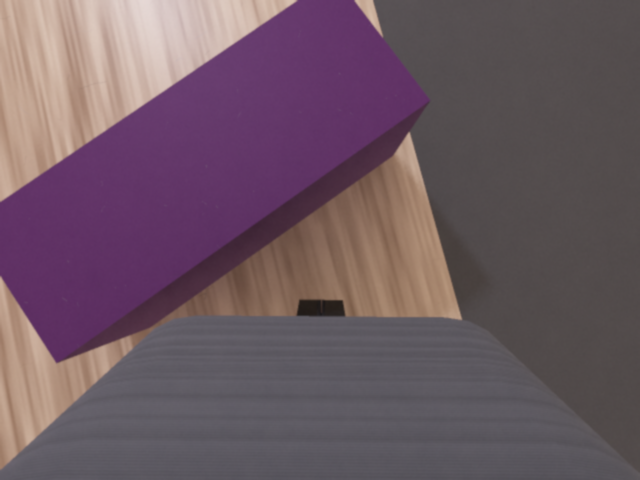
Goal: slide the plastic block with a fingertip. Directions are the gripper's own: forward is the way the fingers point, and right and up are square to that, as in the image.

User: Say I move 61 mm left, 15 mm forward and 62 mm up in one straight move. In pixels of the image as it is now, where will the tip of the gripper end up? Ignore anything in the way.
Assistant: (187, 167)

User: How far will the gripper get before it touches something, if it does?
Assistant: About 31 mm
